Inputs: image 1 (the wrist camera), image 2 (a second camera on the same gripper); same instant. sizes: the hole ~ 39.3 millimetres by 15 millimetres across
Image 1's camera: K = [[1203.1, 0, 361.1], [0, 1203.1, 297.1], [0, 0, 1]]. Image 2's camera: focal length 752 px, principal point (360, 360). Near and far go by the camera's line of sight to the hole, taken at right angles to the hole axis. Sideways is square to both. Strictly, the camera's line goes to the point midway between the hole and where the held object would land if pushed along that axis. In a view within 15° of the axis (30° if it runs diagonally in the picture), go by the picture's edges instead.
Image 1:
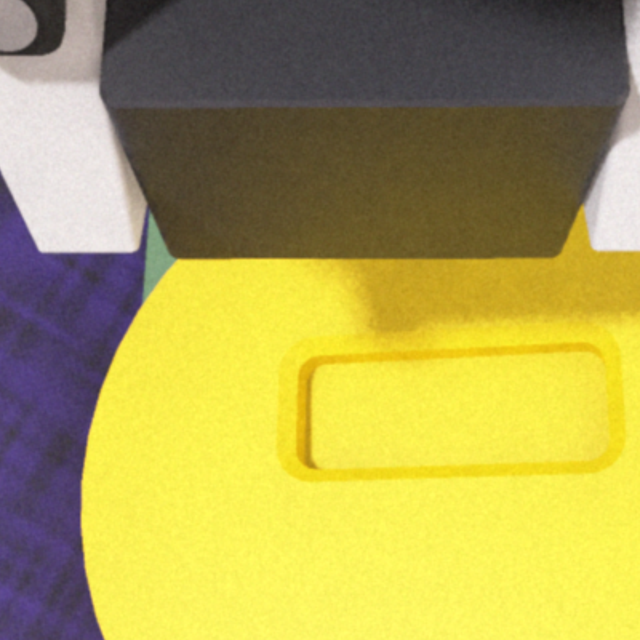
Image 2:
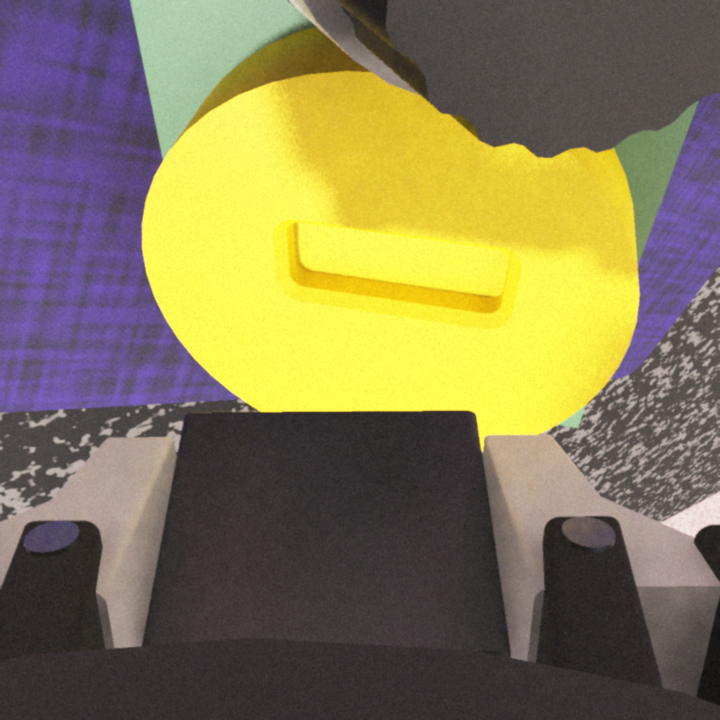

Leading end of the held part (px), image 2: (331, 438)
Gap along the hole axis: 43.1 mm
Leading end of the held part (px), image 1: (364, 199)
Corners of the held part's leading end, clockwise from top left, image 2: (182, 410), (477, 408), (467, 463), (198, 465)
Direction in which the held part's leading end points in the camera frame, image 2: [-0.01, -0.74, 0.67]
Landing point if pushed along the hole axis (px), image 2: (389, 235)
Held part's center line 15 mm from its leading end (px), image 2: (329, 542)
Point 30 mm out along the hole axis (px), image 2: (358, 405)
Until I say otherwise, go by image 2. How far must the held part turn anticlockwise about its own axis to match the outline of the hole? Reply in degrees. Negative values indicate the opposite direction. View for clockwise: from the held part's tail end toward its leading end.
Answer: -0.6
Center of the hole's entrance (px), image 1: (445, 402)
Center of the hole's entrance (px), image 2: (393, 276)
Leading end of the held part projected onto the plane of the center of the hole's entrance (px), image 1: (436, 335)
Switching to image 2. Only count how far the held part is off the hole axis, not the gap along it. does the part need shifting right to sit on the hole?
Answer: yes
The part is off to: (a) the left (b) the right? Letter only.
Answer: a
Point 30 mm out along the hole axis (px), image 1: (401, 329)
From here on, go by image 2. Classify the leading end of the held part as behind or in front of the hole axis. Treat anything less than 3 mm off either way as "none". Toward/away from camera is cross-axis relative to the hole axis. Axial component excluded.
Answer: In front
